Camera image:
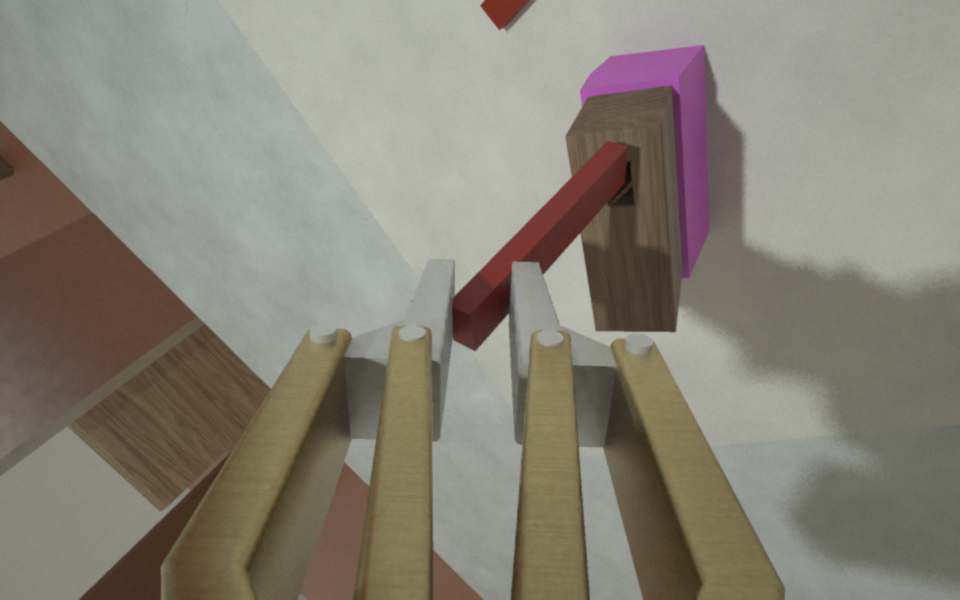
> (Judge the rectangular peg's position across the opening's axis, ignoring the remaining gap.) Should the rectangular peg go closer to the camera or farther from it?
Farther
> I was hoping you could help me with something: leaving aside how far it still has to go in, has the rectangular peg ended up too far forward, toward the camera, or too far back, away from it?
forward
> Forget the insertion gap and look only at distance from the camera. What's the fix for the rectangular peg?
Move it away from the camera.
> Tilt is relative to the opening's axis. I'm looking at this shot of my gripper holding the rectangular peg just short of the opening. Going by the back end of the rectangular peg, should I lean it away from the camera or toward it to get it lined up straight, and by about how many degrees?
Toward the camera, 14°
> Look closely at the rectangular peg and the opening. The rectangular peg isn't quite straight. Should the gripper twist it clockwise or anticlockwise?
anticlockwise
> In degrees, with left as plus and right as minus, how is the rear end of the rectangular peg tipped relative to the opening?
+16°
